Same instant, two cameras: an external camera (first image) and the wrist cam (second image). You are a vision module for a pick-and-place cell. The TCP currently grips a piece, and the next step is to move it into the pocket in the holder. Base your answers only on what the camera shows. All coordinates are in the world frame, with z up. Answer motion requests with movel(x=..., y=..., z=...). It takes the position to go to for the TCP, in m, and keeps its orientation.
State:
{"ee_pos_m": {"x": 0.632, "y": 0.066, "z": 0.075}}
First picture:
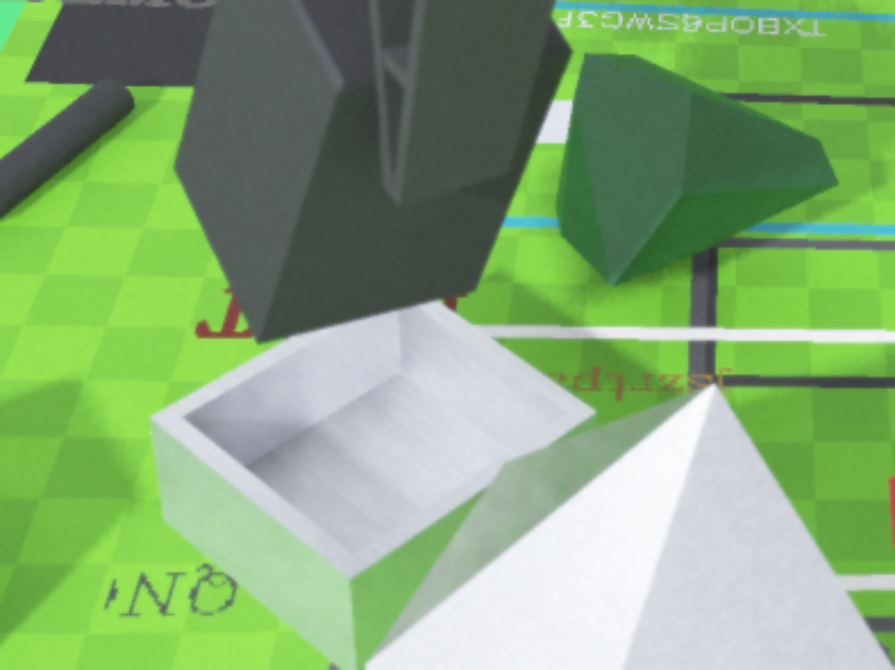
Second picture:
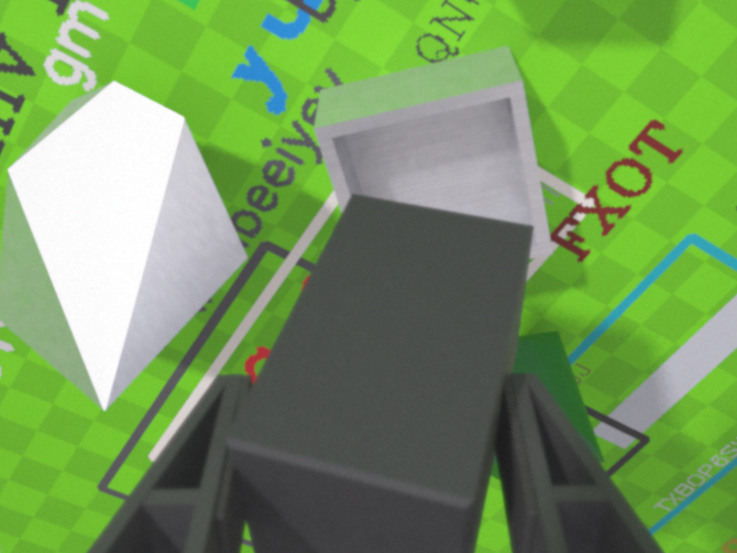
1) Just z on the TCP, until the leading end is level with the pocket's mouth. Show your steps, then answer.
Now at {"x": 0.632, "y": 0.066, "z": 0.075}
Move by {"x": 0.000, "y": 0.000, "z": -0.033}
x: 0.632 + 0.000 = 0.632
y: 0.066 + 0.000 = 0.066
z: 0.075 - 0.033 = 0.042
Final answer: movel(x=0.632, y=0.066, z=0.042)
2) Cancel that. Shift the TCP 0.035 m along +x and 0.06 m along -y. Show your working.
Now at {"x": 0.632, "y": 0.066, "z": 0.075}
Move by {"x": 0.035, "y": -0.060, "z": 0.000}
x: 0.632 + 0.035 = 0.667
y: 0.066 - 0.060 = 0.006
z: 0.075 + 0.000 = 0.075
Final answer: movel(x=0.667, y=0.006, z=0.075)
